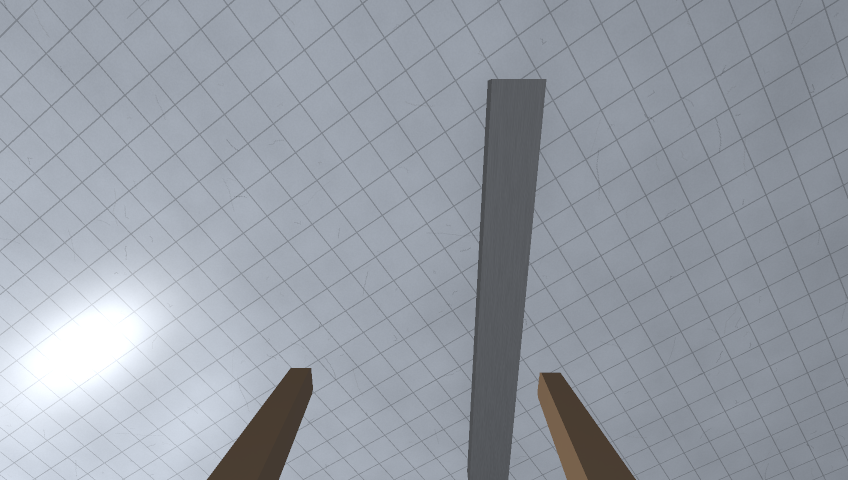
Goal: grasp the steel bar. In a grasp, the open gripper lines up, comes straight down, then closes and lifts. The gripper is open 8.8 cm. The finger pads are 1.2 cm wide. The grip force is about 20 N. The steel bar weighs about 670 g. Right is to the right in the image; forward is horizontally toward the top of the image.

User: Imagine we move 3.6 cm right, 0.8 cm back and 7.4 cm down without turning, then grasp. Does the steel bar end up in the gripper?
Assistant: Yes

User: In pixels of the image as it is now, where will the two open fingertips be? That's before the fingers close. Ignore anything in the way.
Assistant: (412, 307) and (567, 310)

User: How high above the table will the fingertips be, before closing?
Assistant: 0.4 cm

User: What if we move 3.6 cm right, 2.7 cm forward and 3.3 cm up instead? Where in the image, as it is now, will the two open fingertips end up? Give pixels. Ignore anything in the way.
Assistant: (397, 375) and (701, 381)

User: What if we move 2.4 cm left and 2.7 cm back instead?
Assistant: (258, 433) and (472, 437)

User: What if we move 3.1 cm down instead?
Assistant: (330, 335) and (521, 338)

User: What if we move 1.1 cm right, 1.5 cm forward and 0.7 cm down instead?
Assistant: (342, 335) and (565, 339)

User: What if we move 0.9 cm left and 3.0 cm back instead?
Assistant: (297, 440) and (511, 444)

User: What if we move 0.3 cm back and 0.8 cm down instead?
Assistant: (318, 372) and (532, 376)

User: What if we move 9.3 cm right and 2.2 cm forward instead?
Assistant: (557, 330) and (797, 334)

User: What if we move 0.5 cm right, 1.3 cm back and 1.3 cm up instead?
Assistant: (320, 429) and (559, 434)
